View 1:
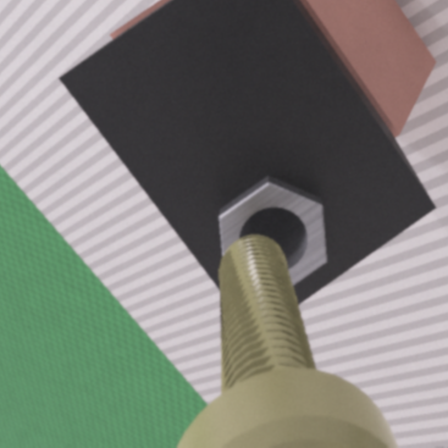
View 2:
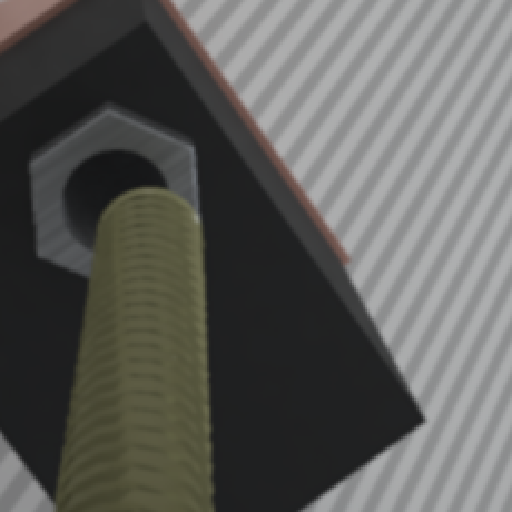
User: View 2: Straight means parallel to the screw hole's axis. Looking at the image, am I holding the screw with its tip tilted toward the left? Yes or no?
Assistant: No
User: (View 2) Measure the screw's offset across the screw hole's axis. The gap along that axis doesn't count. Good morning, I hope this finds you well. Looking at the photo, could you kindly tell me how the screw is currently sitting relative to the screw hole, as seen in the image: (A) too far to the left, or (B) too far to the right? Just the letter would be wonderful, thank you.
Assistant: B
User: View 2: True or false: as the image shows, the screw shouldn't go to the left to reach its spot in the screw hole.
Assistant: False
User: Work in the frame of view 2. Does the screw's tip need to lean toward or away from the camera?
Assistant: It needs to lean away from the camera.
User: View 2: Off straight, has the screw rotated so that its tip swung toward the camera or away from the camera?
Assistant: Toward the camera
